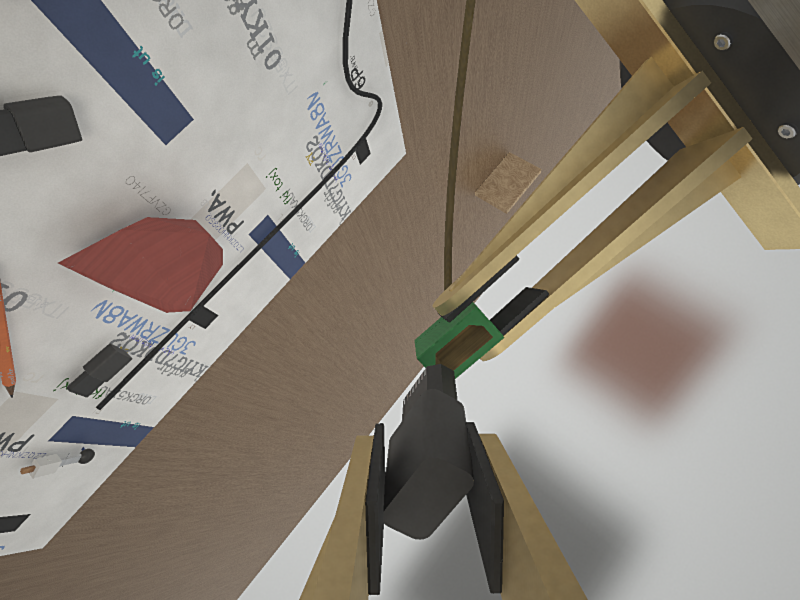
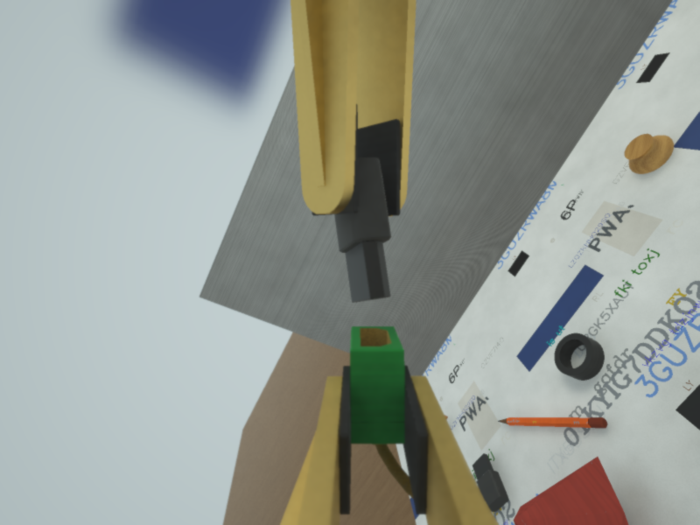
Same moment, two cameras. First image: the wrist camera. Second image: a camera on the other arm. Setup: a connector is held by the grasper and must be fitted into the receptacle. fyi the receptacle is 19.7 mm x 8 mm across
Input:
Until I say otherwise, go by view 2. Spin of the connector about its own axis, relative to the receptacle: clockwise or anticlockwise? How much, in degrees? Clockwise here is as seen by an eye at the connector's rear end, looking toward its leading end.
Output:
Anticlockwise, 18 deg

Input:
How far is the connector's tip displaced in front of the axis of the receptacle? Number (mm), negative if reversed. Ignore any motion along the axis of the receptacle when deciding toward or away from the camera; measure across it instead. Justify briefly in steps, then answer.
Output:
View 2: leading end at [371, 299], receptacle at [374, 336]
View 1: leading end at [425, 388], receptacle at [460, 348]
Let g be the gap along the axis, d the offset away from view 2's camera, and s the offset to the right in view 2
s ≈ -0.8 mm
In view 2 it looks 11.3 mm out along the axis: 0.97 g + 0.25 d = 11.3
In view 1 it looks -14.7 mm across the axis (right is positive): -0.98 d - 0.21 s = -14.7
Solving: g = 7.7 mm, d = 15.2 mm
Answer: -15.2

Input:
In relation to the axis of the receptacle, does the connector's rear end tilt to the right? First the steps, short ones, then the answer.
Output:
Leading end at [371, 299]
30 mm back along its center line: [358, 207]
If it were straight, that would be at [371, 203]
The difference has a component of 12.8 px to the left
At about 3.16 px/mm, that's 12.8 / 3.16 = 4.1 mm
Its rear end leans asin(4.1 / 30) = 8° that way, so its leading end points to the right
Answer: No

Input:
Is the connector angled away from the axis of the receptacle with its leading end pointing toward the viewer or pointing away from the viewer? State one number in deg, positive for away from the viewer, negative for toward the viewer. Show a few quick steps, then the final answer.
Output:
If it were straight, the connector would be seen about 81° from end-on
It's seen about 91° from end-on
Its rear end leans 91 - 81 = 10° away from the viewer, so its leading end points toward the viewer
Answer: -10
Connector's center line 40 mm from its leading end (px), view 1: [426, 491]
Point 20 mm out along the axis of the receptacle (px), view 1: [470, 368]
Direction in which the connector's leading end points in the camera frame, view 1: [0.05, -0.37, 0.93]
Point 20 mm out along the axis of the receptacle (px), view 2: [374, 264]
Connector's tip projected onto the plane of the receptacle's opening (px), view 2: [371, 324]
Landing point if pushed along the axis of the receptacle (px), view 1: [424, 379]

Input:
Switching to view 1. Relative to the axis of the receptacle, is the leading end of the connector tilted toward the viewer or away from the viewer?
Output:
Toward

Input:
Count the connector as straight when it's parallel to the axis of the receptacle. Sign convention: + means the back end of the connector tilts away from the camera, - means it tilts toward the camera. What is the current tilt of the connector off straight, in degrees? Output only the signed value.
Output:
+11
